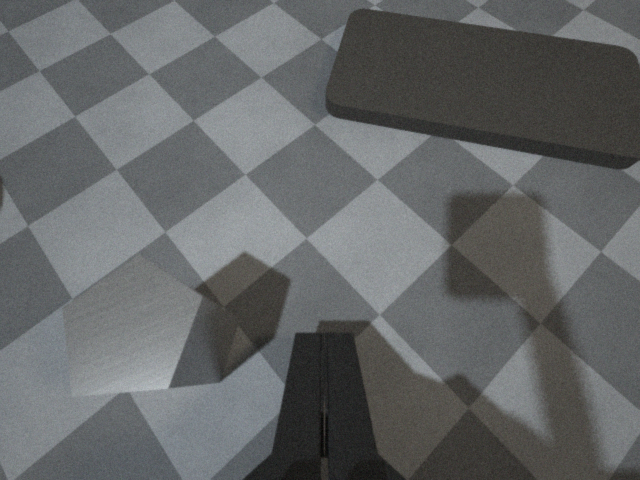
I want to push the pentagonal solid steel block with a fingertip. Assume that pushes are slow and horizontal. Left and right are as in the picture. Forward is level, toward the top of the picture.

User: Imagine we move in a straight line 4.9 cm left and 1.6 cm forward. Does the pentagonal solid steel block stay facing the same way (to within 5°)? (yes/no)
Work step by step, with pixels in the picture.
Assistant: The push goes from (324, 354) to (182, 305).
In the picture, it goes mostly left.
The center of mass is at (165, 334). Projected to the push's height, it's at (179, 337).
The push's line passes above the center of mass.
Pushing left, above the center of mass, turns it counterclockwise.
Answer: no
